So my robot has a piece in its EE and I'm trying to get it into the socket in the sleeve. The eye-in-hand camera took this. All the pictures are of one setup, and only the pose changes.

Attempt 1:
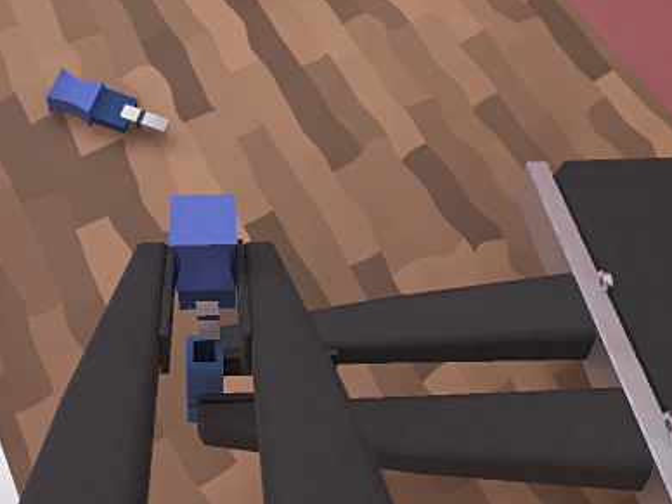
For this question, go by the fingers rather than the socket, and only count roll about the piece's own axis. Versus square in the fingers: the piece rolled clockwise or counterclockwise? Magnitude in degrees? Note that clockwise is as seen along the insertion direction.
0 degrees
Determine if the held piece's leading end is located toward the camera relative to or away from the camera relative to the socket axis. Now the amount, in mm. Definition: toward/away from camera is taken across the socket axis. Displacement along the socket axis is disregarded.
away, 3 mm
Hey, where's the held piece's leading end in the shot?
(209, 330)
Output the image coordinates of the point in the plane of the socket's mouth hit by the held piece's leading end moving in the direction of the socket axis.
(209, 336)

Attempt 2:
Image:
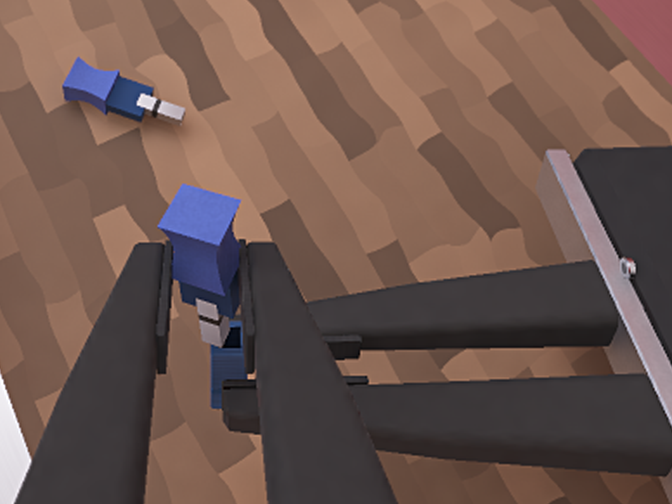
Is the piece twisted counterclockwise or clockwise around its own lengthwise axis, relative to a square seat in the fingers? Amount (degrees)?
clockwise, 24 degrees
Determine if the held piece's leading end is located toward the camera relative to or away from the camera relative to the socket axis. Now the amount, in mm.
0 mm
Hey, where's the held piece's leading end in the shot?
(216, 335)
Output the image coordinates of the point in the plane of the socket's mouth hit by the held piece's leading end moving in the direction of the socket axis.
(216, 336)

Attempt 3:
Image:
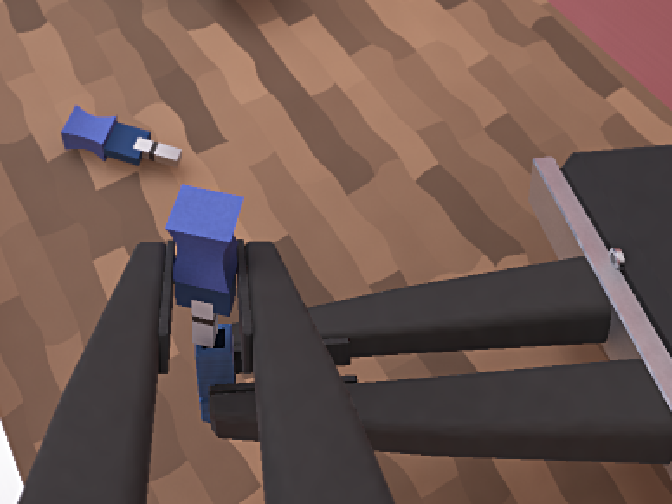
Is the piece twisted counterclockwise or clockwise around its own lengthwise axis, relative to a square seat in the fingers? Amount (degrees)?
clockwise, 15 degrees
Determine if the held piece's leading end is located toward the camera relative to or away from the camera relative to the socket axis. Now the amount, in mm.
0 mm
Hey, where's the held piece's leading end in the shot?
(205, 336)
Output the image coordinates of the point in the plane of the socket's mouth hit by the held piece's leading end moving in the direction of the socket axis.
(205, 338)

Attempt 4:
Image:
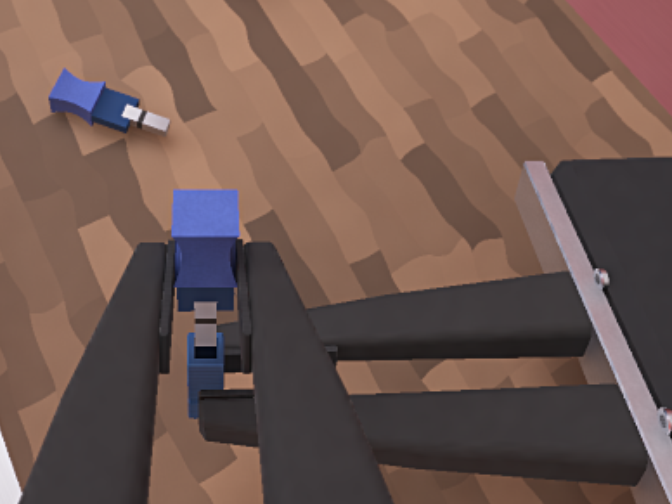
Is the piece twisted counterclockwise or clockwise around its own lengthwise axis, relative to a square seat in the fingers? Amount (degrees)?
0 degrees
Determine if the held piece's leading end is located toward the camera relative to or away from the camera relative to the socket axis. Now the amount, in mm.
0 mm
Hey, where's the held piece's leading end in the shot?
(205, 336)
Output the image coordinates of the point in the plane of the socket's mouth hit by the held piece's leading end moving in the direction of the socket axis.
(205, 348)

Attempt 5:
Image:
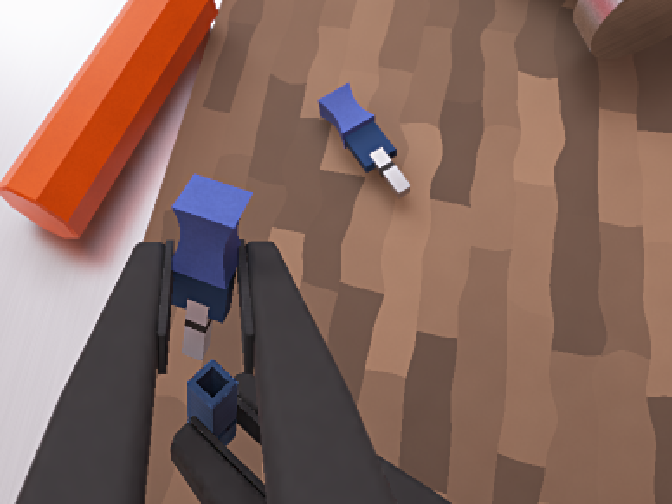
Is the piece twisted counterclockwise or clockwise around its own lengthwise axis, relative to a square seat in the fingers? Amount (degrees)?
clockwise, 22 degrees
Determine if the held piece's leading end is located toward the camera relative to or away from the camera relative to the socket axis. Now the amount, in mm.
away, 4 mm
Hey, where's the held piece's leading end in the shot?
(195, 349)
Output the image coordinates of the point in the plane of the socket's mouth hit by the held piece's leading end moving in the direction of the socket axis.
(195, 364)

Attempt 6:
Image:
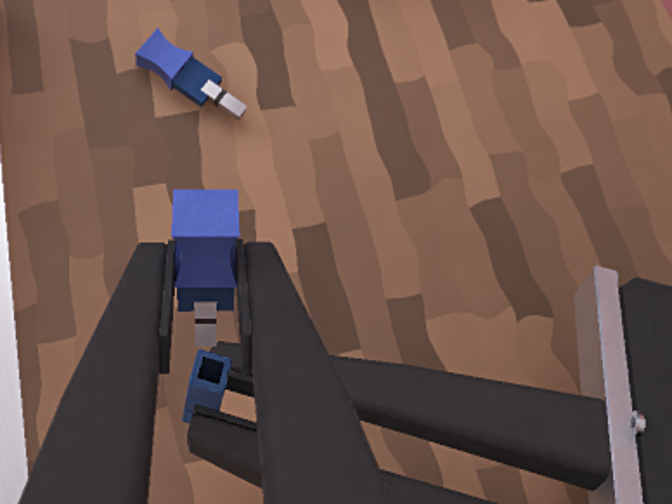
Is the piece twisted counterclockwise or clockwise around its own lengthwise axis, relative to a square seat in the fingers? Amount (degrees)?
0 degrees
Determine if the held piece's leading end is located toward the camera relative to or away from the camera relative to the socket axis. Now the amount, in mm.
away, 3 mm
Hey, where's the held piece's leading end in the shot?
(205, 336)
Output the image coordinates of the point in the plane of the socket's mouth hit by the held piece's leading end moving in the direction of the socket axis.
(201, 356)

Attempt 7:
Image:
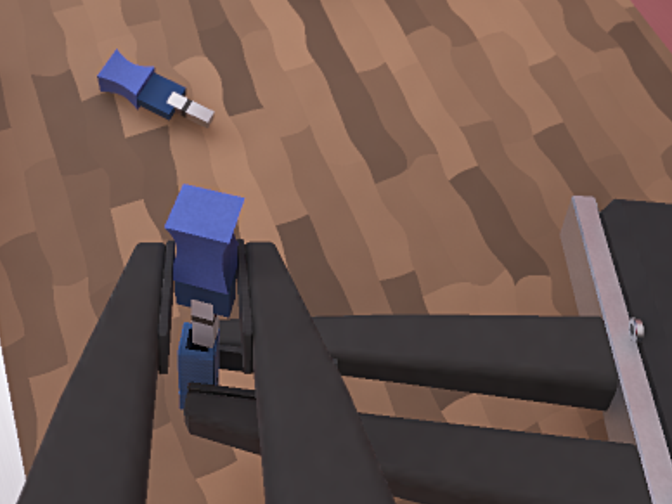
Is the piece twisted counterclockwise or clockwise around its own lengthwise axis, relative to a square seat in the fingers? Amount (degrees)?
clockwise, 17 degrees
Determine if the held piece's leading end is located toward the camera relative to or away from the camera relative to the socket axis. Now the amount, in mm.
away, 1 mm
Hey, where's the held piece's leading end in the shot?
(205, 336)
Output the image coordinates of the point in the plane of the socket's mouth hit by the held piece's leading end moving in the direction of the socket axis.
(205, 337)

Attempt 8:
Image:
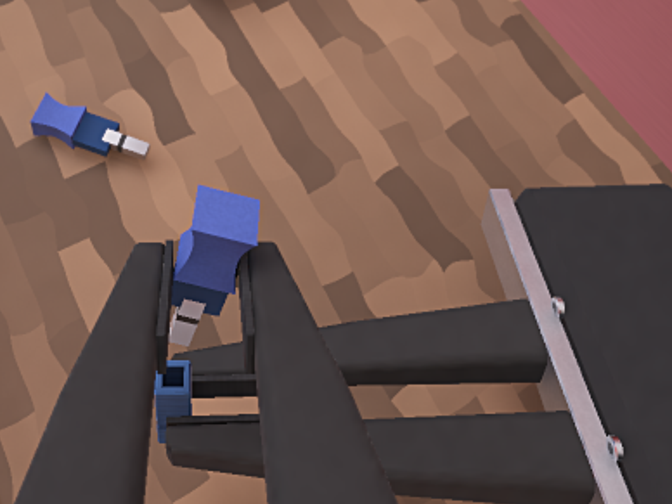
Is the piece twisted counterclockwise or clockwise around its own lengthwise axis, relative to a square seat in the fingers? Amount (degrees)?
clockwise, 7 degrees
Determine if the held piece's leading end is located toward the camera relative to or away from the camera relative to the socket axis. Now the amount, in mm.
0 mm
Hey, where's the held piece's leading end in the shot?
(179, 335)
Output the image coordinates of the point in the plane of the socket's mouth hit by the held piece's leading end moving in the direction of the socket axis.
(180, 376)
